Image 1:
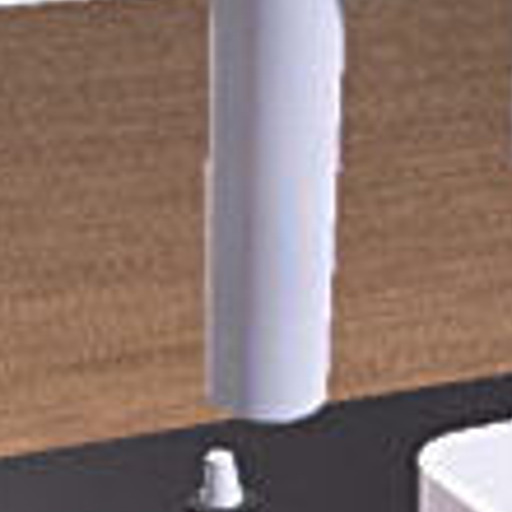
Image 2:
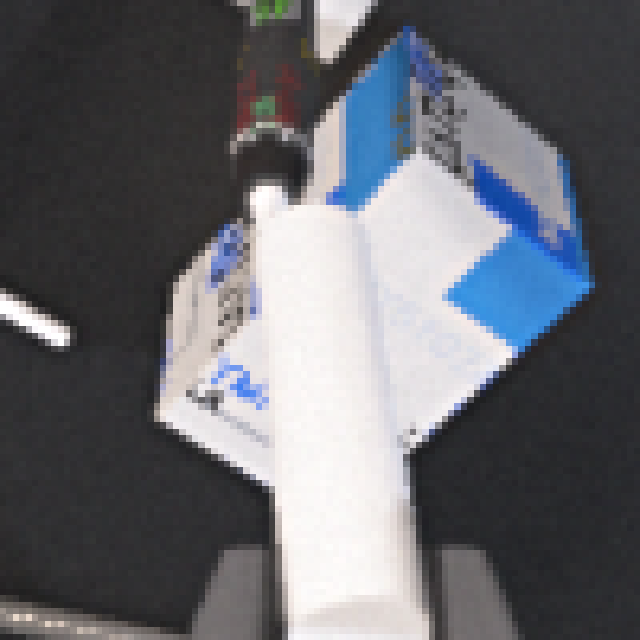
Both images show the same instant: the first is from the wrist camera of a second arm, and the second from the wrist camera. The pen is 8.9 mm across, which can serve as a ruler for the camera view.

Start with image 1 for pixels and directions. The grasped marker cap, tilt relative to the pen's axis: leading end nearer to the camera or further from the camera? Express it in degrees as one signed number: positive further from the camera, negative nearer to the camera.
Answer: 9
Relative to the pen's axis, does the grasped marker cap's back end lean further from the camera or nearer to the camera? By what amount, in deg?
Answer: 9 degrees nearer
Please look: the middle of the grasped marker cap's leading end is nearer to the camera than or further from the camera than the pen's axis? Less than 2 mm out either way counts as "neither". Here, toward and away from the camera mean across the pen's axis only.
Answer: neither
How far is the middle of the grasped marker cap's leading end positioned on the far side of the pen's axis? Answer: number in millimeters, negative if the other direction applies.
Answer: 0
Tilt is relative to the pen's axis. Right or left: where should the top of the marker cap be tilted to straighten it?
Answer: left
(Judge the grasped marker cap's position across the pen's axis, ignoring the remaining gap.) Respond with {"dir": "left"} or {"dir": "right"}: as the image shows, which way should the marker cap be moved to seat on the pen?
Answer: {"dir": "left"}
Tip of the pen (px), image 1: (219, 456)
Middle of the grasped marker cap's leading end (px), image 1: (266, 391)
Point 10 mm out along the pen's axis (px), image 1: (214, 372)
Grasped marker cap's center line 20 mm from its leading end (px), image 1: (270, 226)
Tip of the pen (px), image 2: (267, 224)
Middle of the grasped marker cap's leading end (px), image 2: (312, 247)
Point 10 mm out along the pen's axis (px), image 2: (264, 271)
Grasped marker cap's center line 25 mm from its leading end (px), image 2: (331, 405)
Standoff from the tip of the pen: 7 mm
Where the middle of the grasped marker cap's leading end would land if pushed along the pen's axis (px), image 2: (313, 214)
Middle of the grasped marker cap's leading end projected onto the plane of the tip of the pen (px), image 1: (269, 453)
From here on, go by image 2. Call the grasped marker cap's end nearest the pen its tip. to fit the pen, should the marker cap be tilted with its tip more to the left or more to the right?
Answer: right
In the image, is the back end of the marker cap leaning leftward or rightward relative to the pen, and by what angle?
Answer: Rightward, 6°
